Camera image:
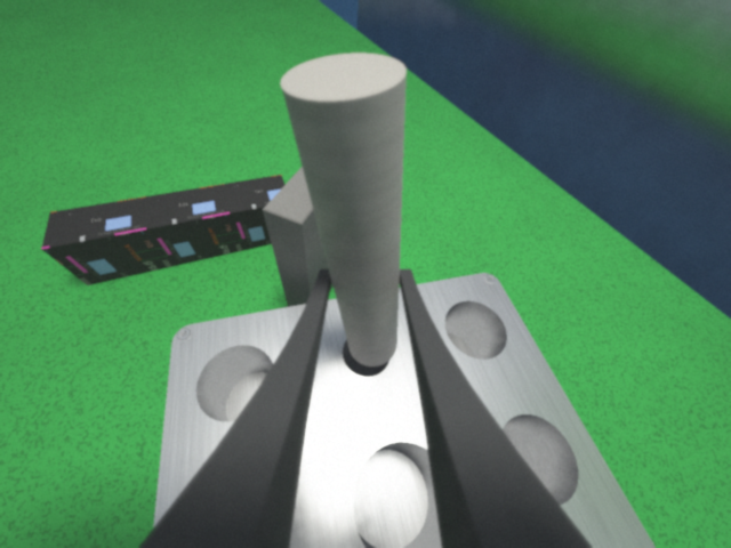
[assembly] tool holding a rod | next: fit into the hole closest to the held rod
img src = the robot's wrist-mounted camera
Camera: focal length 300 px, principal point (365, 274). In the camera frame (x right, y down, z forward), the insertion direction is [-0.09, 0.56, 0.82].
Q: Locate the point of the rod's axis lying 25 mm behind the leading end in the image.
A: (369, 316)

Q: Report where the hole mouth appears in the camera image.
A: (366, 352)

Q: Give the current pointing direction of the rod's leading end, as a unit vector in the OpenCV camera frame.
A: [0.07, 0.62, 0.78]

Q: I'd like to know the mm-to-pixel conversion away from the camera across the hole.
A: 1.9

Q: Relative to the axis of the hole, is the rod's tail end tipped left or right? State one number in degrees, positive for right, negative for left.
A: -10

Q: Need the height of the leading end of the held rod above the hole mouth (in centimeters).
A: 0.6 cm

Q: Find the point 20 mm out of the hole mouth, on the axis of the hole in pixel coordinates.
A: (370, 336)

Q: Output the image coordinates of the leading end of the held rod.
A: (372, 342)

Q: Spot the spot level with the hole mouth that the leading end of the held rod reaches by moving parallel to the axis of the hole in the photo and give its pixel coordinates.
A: (371, 347)

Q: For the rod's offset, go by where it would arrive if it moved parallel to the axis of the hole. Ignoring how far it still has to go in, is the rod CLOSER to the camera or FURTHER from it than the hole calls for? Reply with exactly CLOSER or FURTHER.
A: FURTHER

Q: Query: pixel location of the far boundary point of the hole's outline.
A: (372, 330)

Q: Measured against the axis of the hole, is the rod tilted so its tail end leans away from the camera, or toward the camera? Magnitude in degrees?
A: Away, 1°

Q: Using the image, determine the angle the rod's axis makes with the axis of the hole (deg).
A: 10°
